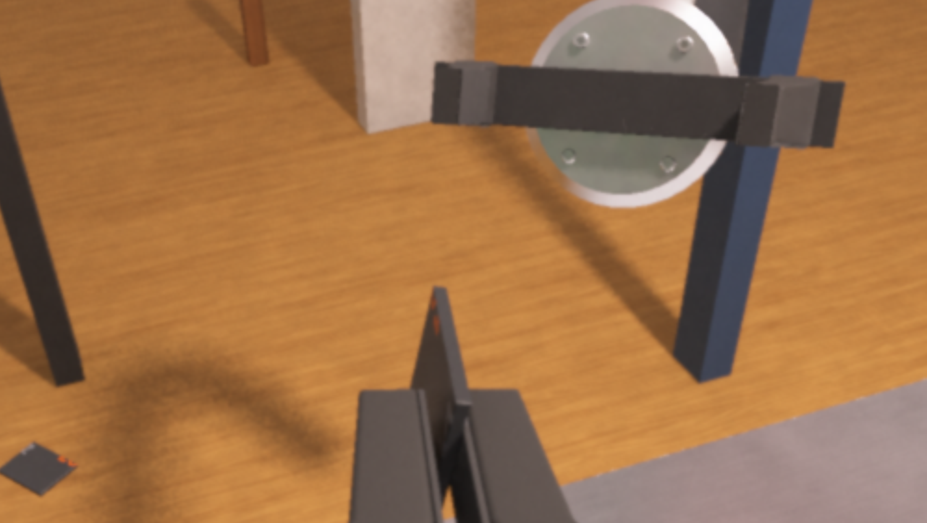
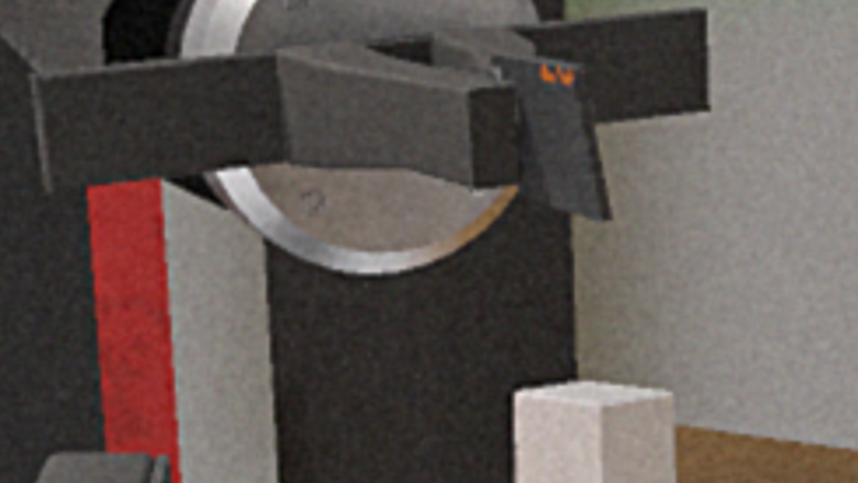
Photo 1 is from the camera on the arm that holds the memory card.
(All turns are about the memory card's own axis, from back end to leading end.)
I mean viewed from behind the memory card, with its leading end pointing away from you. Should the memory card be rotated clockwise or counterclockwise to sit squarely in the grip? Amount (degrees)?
9 degrees counterclockwise
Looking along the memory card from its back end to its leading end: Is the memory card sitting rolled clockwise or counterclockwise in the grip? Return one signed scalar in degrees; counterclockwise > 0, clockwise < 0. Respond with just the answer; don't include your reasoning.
-9
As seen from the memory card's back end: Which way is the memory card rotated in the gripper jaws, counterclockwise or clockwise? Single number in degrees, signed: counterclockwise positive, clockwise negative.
-9
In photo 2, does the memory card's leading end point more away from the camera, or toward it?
toward
